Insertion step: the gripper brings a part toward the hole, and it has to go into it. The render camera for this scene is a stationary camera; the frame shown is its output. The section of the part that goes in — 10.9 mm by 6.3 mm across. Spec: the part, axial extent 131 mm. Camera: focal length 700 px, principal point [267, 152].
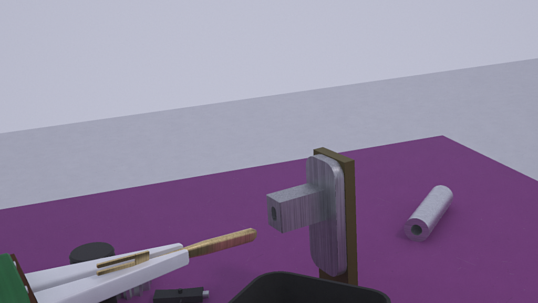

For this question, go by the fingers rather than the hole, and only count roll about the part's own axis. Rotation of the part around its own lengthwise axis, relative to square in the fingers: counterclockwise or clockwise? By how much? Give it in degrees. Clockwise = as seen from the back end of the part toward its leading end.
Unclear from this view: probably between 16 degrees clockwise and 17 degrees counterclockwise. I'd look again from closer, or from another side.
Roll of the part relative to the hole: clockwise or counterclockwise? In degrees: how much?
Hard to tell from this view: probably between 29 degrees clockwise and 4 degrees counterclockwise. I'd look again from closer, or from another side.
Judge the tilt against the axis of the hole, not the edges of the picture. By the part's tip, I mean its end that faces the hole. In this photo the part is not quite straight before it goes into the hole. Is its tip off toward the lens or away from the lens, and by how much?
Away from the lens, 12°
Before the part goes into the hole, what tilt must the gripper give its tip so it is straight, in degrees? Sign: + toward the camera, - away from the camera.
+12°
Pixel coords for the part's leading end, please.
[255, 233]
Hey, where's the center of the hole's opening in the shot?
[273, 213]
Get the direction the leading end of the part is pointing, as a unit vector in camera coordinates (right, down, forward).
[0.76, -0.14, 0.63]
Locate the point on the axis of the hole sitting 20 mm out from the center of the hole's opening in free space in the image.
[251, 220]
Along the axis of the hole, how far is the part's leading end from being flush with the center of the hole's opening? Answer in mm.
18.9 mm
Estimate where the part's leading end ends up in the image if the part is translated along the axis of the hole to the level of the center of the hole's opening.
[276, 227]
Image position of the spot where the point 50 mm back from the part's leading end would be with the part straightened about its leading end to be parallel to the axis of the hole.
[195, 251]
